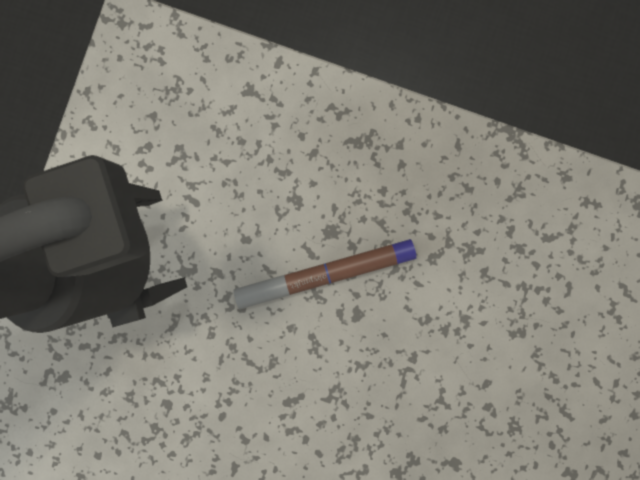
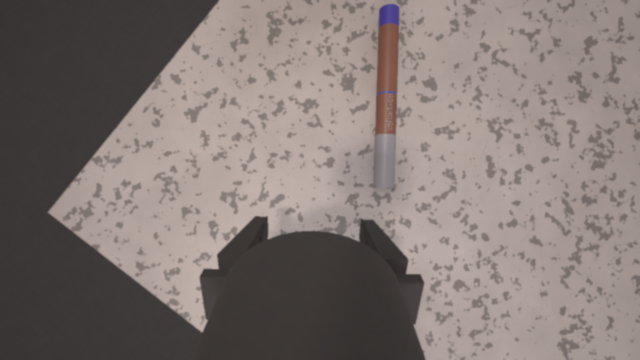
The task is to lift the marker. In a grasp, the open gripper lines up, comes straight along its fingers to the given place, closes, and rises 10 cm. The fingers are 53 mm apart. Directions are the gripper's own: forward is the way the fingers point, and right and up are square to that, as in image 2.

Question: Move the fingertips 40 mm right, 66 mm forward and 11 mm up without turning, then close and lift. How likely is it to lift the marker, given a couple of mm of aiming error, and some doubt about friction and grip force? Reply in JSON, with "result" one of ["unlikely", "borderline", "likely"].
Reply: {"result": "likely"}
